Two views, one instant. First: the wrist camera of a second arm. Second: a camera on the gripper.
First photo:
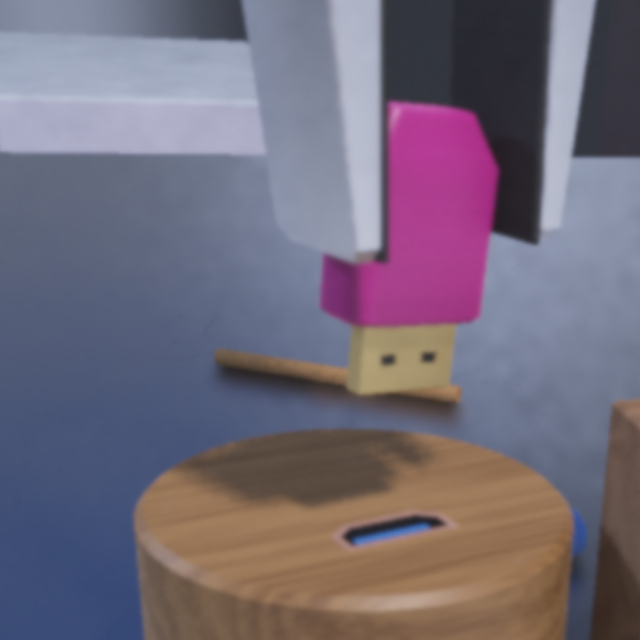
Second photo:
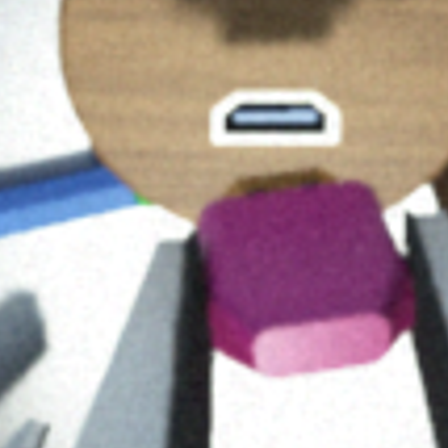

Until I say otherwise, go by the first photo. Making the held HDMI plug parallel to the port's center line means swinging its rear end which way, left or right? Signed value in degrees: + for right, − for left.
-4
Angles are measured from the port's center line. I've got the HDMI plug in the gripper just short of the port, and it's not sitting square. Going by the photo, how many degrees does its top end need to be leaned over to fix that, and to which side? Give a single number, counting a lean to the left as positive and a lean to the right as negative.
4°
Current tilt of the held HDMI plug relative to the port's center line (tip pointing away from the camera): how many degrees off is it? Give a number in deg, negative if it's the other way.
-3
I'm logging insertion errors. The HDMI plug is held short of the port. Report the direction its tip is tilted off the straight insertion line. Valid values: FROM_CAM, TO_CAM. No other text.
TO_CAM
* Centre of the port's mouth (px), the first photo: x=392, y=528
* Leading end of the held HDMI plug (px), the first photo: x=394, y=386
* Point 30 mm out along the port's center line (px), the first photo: x=394, y=305
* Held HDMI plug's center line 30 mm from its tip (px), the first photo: x=418, y=136
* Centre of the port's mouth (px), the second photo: x=275, y=118
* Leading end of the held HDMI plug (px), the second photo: x=279, y=188
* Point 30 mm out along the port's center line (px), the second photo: x=282, y=229
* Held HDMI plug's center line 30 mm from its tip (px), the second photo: x=318, y=330
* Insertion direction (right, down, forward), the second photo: [-0.04, -0.28, 0.96]
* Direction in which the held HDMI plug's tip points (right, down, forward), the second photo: [-0.13, -0.27, 0.95]
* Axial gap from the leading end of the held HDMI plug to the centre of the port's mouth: 19.7 mm
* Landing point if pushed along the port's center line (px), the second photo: x=275, y=120
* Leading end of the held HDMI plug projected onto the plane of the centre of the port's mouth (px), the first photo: x=392, y=529
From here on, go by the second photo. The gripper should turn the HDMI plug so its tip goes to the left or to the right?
So the tip goes to the right.
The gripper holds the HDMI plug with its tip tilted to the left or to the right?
The tip is tilted to the left.
